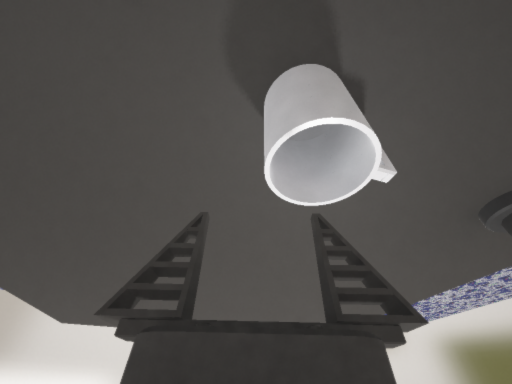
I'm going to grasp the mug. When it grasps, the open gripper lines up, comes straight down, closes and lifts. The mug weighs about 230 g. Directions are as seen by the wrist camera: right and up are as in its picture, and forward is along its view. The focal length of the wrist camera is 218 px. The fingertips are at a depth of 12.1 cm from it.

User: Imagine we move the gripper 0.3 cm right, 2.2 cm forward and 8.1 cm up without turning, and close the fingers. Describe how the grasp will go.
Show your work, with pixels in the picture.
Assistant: Open fingertips: (221, 88) and (308, 88)
Their height above the table: 6.4 cm
Way in: a finger hits the mug at (339, 118).
Answer: A finger hits the mug on the way in.

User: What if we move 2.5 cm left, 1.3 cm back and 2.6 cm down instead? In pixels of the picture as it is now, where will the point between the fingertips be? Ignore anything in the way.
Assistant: (210, 270)

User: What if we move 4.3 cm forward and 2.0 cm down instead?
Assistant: (258, 235)

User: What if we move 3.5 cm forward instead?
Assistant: (259, 209)

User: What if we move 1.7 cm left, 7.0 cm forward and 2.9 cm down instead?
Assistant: (239, 240)

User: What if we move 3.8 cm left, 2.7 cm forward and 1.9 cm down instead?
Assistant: (202, 238)

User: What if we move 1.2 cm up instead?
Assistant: (259, 194)

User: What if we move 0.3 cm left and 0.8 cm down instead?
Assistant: (254, 229)

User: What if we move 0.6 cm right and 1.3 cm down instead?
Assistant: (271, 238)
